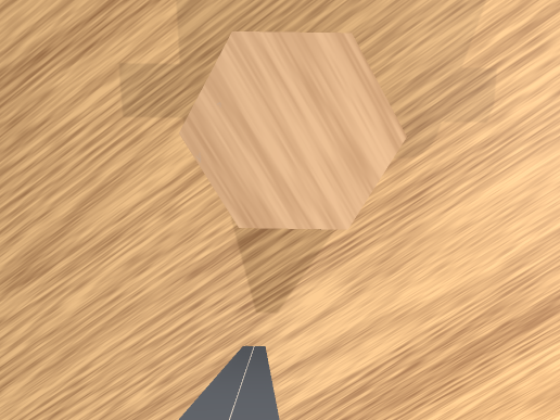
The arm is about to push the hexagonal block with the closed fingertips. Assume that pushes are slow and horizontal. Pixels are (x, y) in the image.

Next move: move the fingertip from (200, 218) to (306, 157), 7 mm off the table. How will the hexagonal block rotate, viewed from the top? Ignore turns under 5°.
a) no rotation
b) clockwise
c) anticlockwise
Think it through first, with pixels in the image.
In the image, it goes mostly right.
The center of mass is at (299, 124). Projected to the push's height, it's at (302, 119).
The push's line passes below the center of mass.
Pushing right, below the center of mass, turns it counterclockwise.
Answer: c
